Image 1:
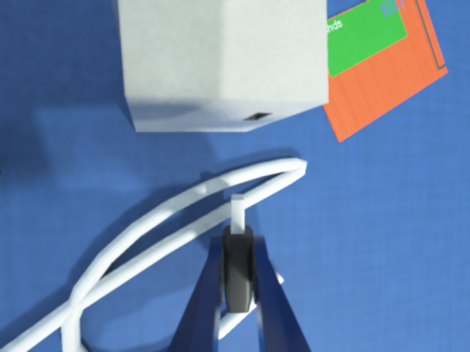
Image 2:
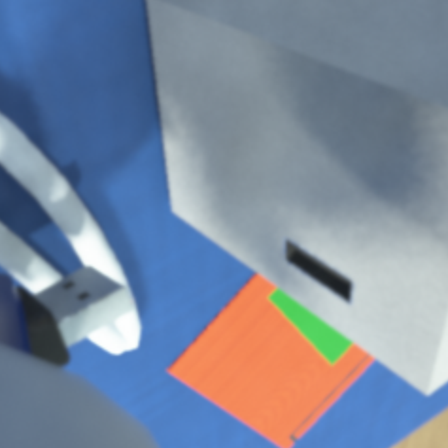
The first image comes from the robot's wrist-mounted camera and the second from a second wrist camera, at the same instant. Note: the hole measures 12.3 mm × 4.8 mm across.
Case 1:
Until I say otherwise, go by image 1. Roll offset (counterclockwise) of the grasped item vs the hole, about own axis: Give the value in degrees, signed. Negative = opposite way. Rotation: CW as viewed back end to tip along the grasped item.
19
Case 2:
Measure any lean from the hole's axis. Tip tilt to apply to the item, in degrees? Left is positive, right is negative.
+2°
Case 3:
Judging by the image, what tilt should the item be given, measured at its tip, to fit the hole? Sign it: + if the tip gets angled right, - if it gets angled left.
-2°
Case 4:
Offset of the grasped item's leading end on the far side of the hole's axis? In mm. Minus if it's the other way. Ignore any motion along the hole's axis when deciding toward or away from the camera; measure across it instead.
15
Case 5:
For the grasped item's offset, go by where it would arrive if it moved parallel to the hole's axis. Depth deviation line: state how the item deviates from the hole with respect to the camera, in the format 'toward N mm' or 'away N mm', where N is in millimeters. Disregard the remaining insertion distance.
away 15 mm
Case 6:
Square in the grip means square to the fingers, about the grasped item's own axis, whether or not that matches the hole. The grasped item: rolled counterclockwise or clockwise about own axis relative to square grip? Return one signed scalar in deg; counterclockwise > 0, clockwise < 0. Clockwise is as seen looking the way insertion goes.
0
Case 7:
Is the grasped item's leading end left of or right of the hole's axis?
Left
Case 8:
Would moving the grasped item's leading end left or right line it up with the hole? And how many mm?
7 mm right
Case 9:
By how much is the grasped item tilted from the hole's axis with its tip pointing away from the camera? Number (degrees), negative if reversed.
-2
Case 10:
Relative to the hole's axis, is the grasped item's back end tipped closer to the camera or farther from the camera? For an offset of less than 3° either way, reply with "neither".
neither
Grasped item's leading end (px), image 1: (237, 196)
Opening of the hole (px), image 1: (257, 116)
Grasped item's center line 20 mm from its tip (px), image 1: (237, 251)
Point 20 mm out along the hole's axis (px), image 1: (259, 184)
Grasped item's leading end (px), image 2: (111, 285)
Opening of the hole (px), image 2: (317, 270)
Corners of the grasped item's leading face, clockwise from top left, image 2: (90, 262), (126, 285), (135, 310), (98, 286)
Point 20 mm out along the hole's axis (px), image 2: (210, 339)
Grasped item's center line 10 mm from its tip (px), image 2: (56, 315)
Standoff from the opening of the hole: 25 mm
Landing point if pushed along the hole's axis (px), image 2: (237, 210)
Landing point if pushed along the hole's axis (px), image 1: (234, 125)
